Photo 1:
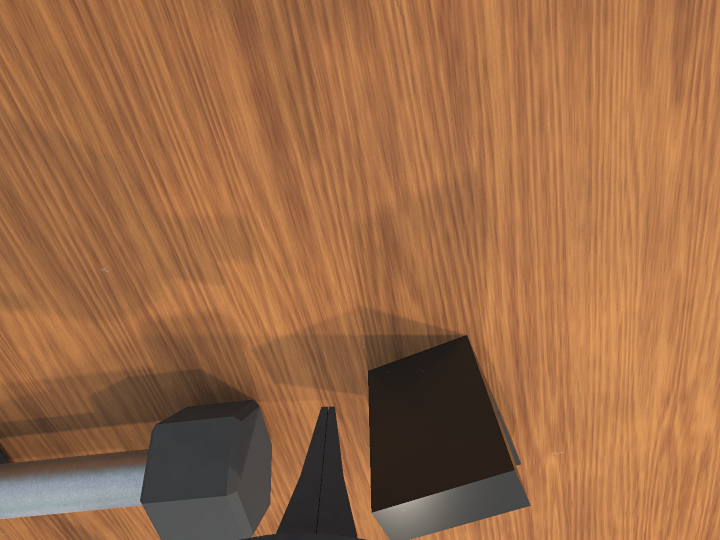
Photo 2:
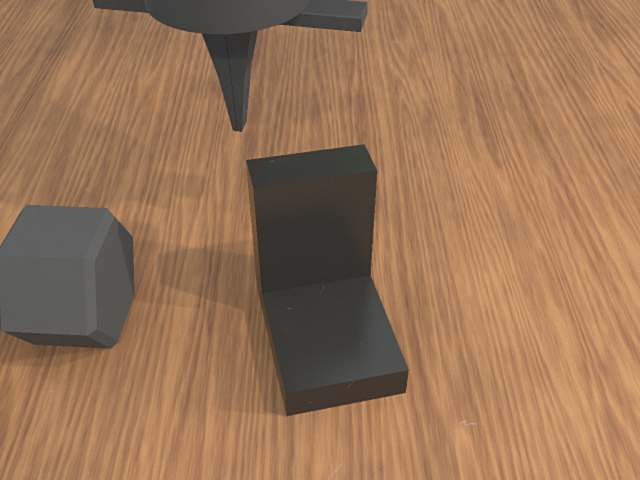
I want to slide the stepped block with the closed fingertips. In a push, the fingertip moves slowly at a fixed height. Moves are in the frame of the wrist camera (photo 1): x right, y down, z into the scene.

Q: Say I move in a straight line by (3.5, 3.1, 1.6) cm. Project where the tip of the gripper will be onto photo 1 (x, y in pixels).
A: (430, 487)

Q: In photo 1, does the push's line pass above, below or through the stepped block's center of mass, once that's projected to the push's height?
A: Through it

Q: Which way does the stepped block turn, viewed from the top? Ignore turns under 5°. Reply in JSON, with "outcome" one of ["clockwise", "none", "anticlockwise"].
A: {"outcome": "none"}

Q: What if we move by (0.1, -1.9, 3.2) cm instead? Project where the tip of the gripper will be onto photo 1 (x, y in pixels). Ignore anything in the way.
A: (337, 339)

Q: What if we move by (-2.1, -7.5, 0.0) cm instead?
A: (263, 175)
